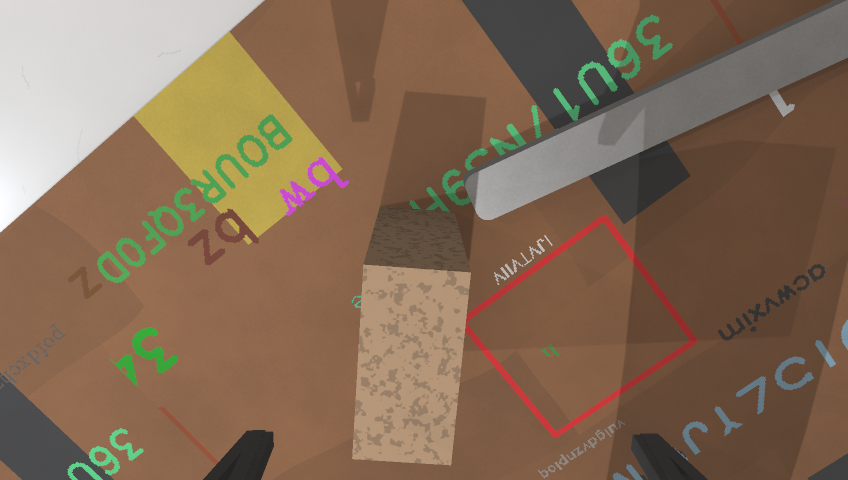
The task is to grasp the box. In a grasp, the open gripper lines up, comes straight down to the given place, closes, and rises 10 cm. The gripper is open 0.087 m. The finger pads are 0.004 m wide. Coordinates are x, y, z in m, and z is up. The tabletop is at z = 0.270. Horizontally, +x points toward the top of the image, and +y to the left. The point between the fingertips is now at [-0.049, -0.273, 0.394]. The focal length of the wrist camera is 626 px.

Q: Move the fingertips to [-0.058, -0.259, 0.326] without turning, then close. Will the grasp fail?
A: No

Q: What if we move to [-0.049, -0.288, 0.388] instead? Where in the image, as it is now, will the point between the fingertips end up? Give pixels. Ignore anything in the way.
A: [511, 425]

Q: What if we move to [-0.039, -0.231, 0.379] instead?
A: [290, 372]

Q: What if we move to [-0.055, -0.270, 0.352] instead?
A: [438, 380]

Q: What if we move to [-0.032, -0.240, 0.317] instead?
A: [349, 273]
